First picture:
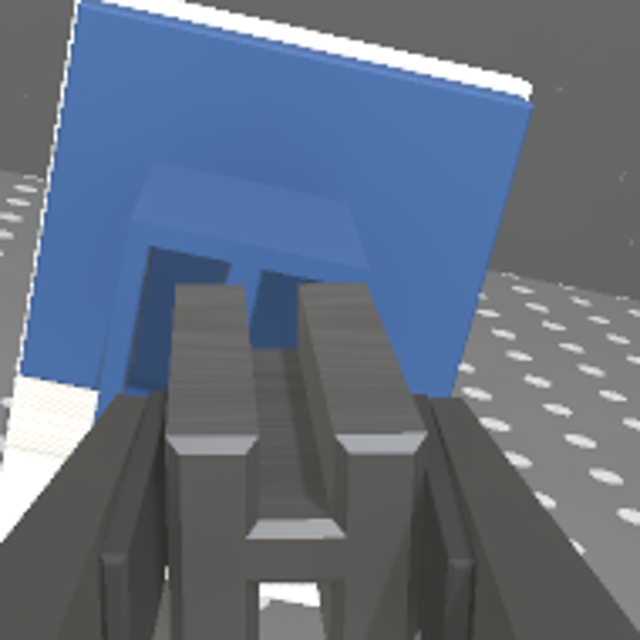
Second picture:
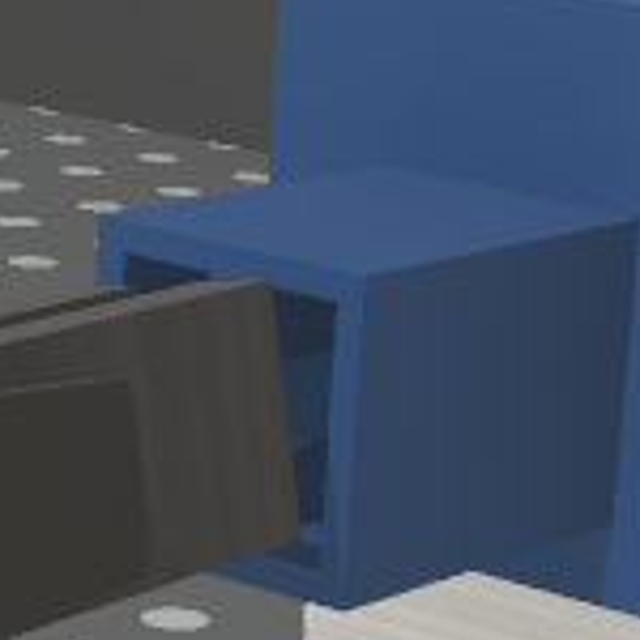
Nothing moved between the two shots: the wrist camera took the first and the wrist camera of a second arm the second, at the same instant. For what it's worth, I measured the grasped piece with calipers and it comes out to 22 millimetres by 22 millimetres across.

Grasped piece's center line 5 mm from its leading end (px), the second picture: (156,419)

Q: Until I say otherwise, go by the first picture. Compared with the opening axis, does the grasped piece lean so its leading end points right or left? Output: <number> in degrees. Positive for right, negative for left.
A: -2

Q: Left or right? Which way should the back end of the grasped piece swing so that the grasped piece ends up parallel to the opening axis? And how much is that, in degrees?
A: Left, 2°
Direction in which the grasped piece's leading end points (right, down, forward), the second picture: [0.56, -0.25, 0.79]
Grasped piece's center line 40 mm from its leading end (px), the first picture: (290,515)
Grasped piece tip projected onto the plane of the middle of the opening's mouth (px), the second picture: (264,392)
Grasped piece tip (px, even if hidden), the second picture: (192,409)
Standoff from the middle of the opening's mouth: 9.8 mm
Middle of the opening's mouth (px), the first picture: (226,358)
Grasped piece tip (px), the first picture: (270,370)

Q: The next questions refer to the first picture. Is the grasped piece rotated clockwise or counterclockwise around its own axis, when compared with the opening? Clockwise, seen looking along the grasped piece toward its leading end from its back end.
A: Counterclockwise

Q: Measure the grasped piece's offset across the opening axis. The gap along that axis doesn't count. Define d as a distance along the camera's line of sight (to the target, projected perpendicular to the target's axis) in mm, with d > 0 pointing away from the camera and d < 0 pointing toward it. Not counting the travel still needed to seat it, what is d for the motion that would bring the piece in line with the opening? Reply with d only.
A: 1.8

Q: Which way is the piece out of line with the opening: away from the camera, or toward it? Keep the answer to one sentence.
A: It is out of line toward the camera.
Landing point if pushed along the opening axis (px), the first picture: (269,346)
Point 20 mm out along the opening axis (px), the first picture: (223,413)
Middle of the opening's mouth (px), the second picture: (219,412)

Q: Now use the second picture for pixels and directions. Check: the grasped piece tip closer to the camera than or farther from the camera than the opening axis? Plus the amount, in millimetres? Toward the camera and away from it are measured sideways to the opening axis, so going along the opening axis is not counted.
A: Closer, 5.7 mm
